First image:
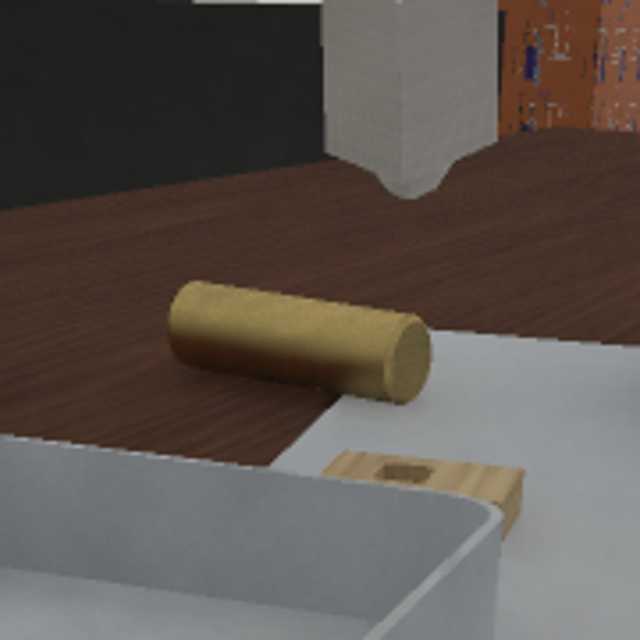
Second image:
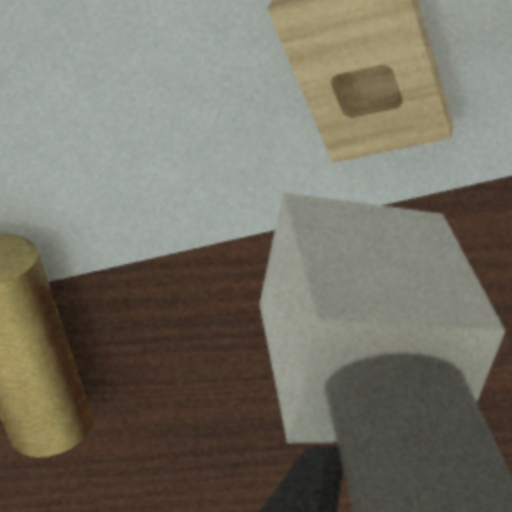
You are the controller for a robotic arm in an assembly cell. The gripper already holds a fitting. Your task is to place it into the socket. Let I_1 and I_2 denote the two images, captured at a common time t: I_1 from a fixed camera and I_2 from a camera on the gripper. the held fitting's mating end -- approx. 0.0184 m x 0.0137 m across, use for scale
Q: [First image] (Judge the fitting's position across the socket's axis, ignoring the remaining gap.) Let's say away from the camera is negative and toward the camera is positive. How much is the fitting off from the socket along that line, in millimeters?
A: +3 mm
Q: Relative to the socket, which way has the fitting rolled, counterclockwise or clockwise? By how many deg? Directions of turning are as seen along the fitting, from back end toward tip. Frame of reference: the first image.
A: clockwise, 33°
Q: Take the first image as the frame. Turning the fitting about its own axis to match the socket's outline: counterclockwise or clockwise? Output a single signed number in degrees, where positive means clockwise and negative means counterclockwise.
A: -33
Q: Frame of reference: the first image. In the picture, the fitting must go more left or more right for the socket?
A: More right
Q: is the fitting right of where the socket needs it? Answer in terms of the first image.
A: no
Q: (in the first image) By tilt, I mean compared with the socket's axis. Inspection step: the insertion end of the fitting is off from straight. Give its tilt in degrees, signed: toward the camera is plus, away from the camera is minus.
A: -19°
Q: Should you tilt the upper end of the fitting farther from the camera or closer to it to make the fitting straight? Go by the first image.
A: farther
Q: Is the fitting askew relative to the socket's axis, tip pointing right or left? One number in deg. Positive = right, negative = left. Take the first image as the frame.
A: 4
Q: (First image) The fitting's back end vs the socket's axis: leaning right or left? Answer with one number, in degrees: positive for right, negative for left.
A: -4
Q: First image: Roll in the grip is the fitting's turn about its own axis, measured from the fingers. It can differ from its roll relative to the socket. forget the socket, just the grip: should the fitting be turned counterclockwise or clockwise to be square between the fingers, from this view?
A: counterclockwise
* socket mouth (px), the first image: (404,472)
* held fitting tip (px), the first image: (413,189)
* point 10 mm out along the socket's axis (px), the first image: (406,434)
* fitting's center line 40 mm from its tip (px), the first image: (410,19)
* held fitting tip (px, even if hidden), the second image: (343,233)
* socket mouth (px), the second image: (367,91)
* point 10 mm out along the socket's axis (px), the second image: (362,107)
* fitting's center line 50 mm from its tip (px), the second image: (396,382)
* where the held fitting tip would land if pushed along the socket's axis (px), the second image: (377,92)
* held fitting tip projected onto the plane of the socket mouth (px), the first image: (398,474)
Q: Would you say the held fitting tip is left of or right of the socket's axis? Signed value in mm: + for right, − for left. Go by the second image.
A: 3
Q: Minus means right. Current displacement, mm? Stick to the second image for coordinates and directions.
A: -3 mm
